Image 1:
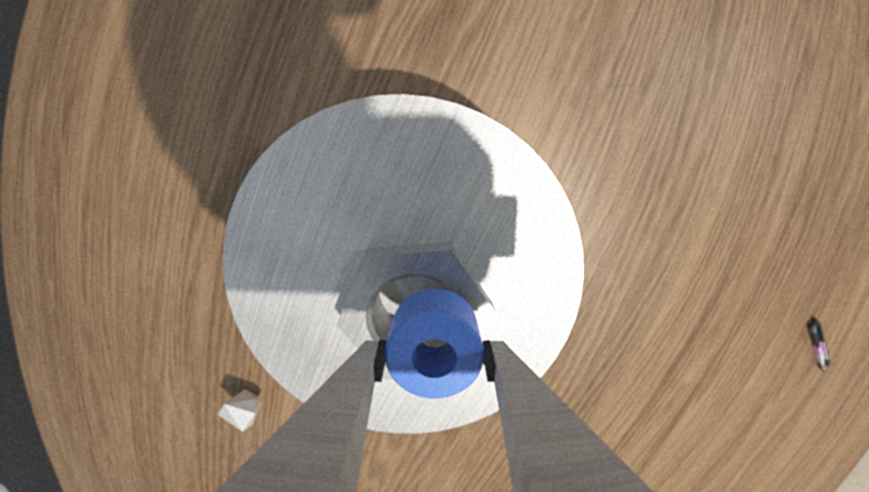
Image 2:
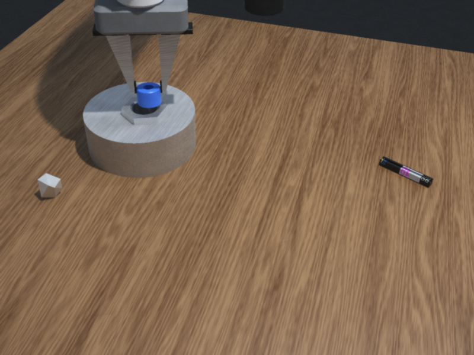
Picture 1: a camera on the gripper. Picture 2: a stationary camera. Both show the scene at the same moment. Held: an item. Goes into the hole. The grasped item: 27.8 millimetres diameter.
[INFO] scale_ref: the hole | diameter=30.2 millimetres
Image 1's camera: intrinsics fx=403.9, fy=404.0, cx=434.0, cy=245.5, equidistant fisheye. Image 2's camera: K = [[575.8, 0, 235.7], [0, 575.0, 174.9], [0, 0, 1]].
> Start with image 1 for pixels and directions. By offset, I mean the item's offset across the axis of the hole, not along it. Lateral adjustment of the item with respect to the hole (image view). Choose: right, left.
Left
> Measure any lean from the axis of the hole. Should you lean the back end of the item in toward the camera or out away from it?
away
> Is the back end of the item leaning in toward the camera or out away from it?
toward
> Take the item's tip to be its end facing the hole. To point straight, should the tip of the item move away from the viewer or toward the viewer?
toward
